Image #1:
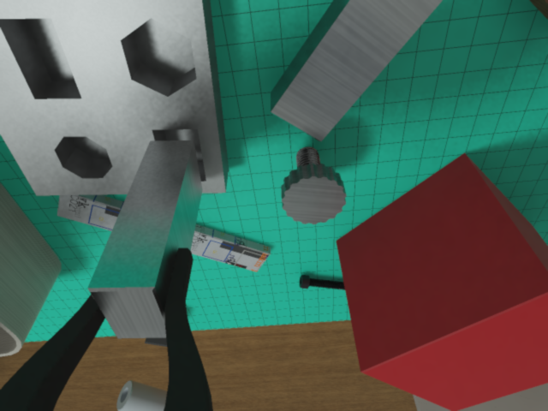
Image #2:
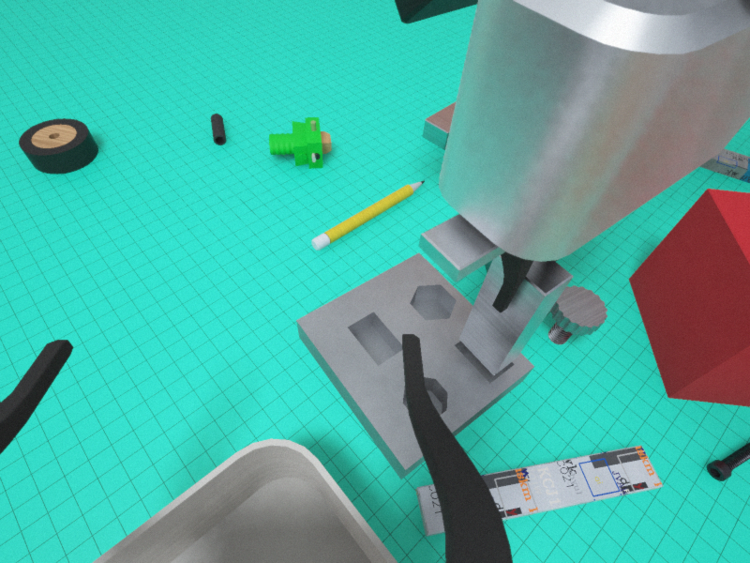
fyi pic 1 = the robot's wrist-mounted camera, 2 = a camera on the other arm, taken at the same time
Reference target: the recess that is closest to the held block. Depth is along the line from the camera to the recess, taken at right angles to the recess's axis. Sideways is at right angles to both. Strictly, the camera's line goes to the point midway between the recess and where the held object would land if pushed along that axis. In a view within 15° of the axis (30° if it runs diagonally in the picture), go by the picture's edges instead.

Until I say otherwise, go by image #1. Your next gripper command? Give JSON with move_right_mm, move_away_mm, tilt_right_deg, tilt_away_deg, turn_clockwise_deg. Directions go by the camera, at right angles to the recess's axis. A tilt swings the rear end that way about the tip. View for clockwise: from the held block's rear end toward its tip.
{"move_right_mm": 0.0, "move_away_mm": 0.0, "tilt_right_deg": 0, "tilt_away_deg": 0, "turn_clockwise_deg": 0}
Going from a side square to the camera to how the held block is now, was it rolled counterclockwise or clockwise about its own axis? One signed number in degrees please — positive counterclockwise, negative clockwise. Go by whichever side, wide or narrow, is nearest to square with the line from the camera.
23
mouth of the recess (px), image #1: (180, 157)
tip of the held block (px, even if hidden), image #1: (178, 165)
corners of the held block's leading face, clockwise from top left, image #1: (152, 141), (192, 140), (201, 187), (165, 188)
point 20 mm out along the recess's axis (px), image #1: (172, 185)
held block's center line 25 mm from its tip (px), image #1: (166, 204)
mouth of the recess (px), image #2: (484, 354)
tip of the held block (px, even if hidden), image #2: (487, 349)
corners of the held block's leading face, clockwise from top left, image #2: (460, 339), (481, 325), (514, 358), (493, 374)
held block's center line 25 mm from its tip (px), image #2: (500, 325)
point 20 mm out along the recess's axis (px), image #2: (494, 336)
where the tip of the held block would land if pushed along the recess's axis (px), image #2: (484, 354)
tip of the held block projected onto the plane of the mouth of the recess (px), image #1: (180, 157)
